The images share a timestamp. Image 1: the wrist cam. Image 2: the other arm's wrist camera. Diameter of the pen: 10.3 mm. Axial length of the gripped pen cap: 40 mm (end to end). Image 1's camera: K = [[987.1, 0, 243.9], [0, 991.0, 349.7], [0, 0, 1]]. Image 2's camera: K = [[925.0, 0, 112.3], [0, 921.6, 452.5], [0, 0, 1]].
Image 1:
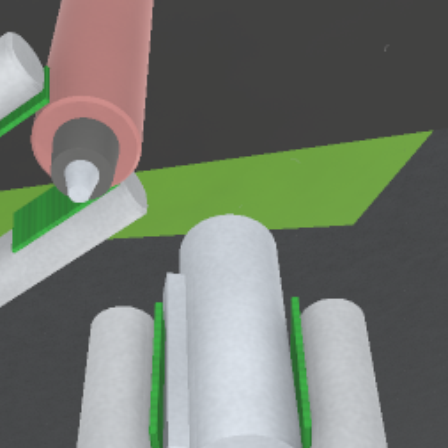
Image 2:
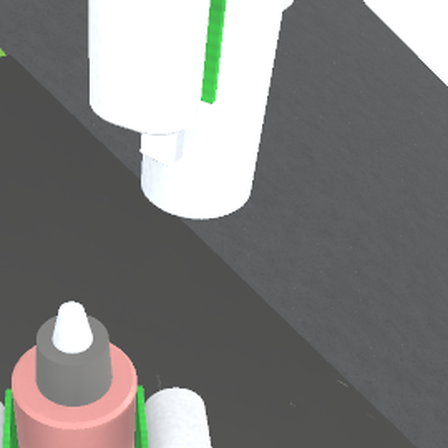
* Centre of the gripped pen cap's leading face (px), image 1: [228, 252]
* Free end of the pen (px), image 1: [79, 194]
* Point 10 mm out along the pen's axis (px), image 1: [72, 236]
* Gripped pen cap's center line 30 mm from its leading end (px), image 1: [239, 406]
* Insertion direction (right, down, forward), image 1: [-0.03, -0.70, 0.72]
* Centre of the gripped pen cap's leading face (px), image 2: [195, 185]
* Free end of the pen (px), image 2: [71, 310]
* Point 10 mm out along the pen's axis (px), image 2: [69, 247]
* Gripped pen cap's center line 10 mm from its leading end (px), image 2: [204, 115]
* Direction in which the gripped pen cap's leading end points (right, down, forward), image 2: [-0.03, 0.61, 0.79]
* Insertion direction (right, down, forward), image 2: [-0.01, 0.60, 0.80]
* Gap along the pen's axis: 6.7 mm
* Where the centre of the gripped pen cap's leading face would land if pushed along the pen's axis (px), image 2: [191, 227]
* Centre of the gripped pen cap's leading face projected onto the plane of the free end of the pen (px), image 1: [227, 224]
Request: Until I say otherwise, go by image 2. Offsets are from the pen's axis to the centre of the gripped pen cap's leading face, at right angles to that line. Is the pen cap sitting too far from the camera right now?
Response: Yes
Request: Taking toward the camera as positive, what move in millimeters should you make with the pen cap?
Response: 16.4 mm
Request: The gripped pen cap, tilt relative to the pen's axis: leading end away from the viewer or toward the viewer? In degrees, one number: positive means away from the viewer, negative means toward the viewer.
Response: -1
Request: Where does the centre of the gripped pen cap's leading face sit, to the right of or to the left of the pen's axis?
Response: Right
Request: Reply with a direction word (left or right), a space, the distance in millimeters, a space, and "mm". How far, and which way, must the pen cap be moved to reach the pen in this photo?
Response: left 15.0 mm
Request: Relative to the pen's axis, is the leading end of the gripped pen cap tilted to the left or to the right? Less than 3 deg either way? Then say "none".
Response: none
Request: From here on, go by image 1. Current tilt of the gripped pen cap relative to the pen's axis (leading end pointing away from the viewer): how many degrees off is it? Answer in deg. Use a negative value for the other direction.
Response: 0
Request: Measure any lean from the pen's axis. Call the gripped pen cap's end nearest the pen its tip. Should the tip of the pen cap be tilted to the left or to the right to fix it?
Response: The tip should be tilted to the right.
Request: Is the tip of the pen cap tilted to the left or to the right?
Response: The tip is tilted to the left.
